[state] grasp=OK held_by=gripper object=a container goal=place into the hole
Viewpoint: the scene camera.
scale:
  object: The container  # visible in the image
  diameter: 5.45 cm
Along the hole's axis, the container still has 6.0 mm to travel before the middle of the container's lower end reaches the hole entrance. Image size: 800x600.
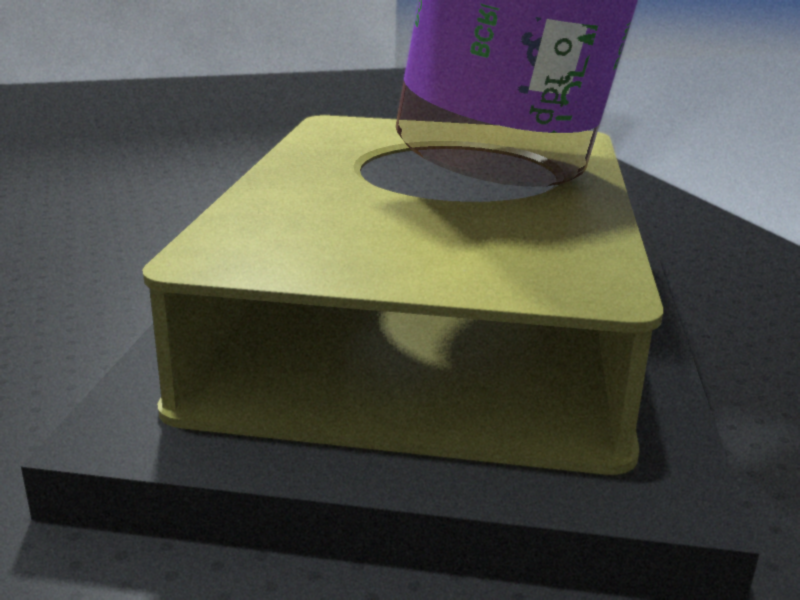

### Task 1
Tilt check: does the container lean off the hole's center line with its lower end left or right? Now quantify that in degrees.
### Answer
Left, 9.2°

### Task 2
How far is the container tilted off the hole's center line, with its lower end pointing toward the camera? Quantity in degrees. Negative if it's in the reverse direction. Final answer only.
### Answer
-3.8

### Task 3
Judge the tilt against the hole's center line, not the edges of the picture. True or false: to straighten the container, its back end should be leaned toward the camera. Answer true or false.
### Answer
false

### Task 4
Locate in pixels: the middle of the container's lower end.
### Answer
(489, 149)

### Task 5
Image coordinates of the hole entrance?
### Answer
(458, 167)

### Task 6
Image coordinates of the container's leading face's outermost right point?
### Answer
(577, 167)

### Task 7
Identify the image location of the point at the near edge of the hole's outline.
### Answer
(454, 198)

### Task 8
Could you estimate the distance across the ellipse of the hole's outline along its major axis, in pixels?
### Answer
197 px

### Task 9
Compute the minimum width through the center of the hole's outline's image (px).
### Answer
56 px

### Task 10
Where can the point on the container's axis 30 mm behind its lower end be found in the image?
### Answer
(515, 42)

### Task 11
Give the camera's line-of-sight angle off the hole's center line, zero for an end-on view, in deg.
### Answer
73.7°

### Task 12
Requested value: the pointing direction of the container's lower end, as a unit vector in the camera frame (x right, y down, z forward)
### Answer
[-0.17, 0.86, 0.48]

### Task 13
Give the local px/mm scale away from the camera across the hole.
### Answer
1.0

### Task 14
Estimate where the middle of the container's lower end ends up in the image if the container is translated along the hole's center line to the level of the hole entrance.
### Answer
(488, 169)
